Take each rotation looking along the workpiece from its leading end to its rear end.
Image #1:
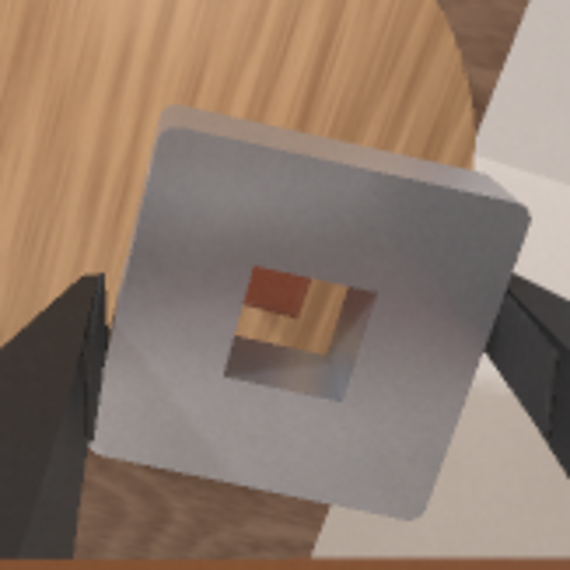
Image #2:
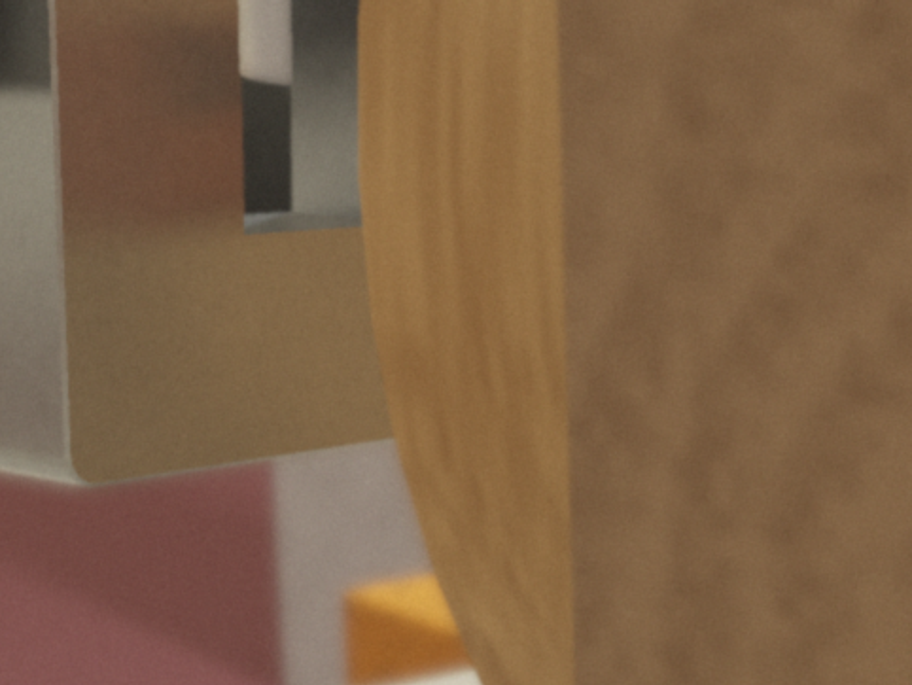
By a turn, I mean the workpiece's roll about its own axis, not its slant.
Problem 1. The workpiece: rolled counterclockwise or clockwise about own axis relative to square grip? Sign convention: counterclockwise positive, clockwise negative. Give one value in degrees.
15
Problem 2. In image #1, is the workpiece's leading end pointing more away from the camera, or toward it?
away
